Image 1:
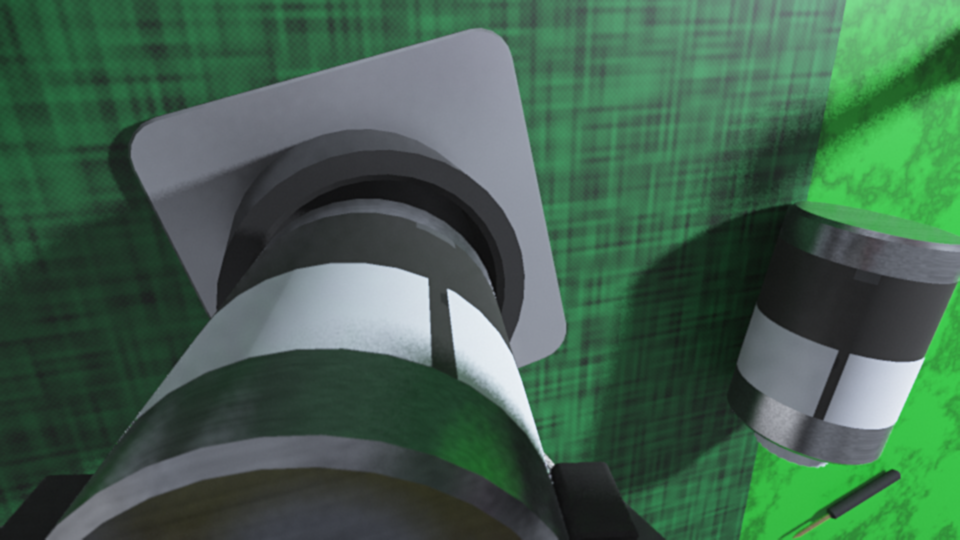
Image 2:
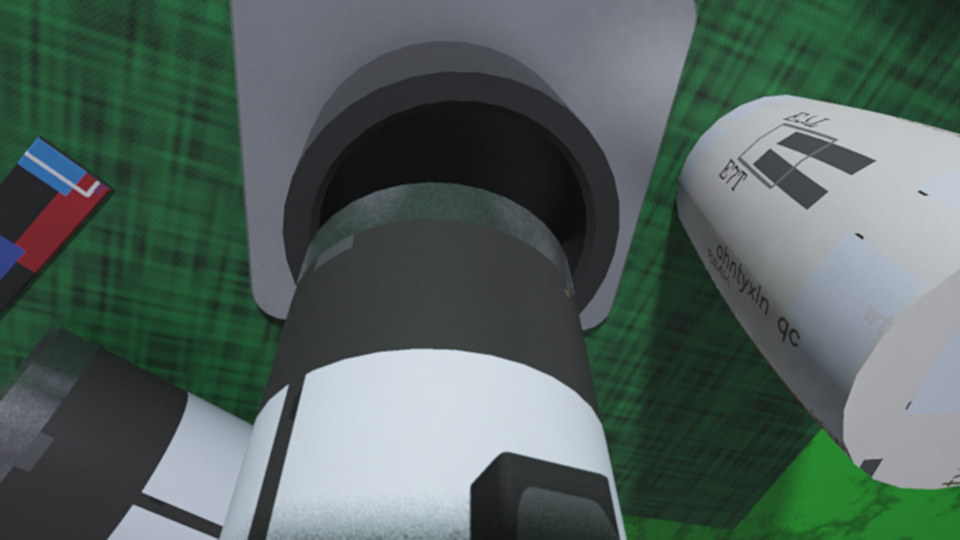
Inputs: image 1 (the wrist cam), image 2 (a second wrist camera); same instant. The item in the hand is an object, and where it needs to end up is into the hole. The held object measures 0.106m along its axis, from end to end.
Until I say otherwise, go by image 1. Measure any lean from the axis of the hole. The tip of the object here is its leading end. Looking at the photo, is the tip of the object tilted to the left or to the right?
To the right.
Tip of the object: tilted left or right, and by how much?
Right by 11°
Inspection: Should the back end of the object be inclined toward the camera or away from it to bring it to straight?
The back end should be inclined 4° away from the camera.
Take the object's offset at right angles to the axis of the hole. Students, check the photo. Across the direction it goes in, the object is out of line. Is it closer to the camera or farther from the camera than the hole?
Closer
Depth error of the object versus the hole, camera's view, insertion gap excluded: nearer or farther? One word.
nearer
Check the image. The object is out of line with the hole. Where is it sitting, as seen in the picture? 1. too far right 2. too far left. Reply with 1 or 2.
2
